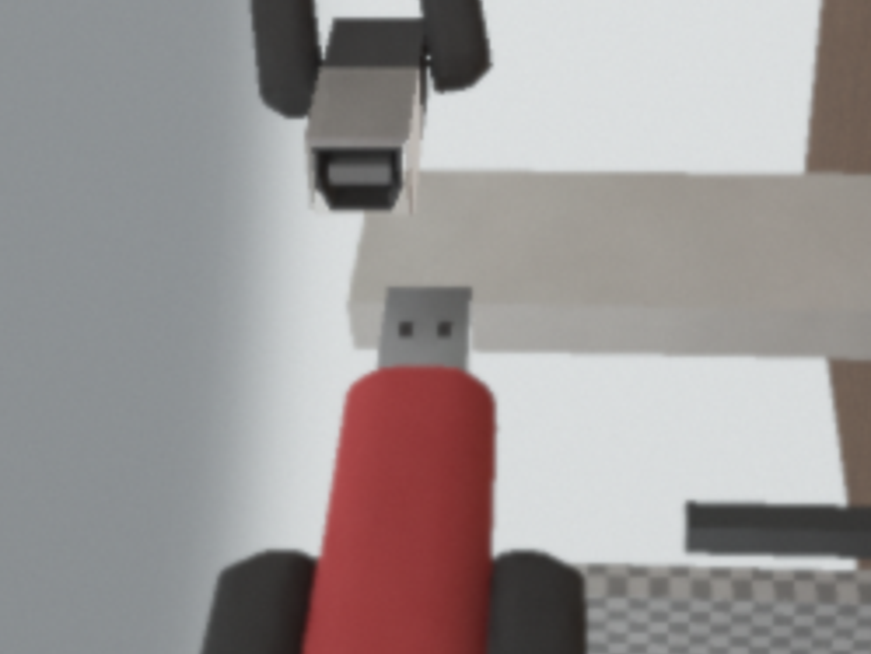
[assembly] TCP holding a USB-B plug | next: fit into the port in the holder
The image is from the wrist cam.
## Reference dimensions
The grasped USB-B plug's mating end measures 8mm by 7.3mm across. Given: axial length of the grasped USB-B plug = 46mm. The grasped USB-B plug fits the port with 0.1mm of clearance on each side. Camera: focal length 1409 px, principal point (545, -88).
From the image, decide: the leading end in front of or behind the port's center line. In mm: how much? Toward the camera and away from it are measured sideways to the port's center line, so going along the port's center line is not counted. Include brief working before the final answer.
Leading end at (431, 314), port at (358, 179)
Gap along the axis ≈ 16.0 mm
Pushed straight in, it lands at (441, 204)
Its miss has a component of 14.3 px away from the viewer
Scale that way ≈ 7.48 px/mm
Offset = 14.3 / 7.48 = 1.9 mm
So: 1.9 mm behind

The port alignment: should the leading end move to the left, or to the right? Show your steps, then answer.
Leading end at (431, 314), port at (358, 179)
Gap along the axis ≈ 16.0 mm
Pushed straight in, it lands at (441, 204)
Its miss has a component of 85.5 px to the right
Scale that way ≈ 9.55 px/mm
Offset = 85.5 / 9.55 = 9.0 mm
So: Left
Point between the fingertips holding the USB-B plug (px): (404, 574)
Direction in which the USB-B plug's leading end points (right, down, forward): [0.00, -0.47, 0.88]
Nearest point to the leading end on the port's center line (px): (339, 288)
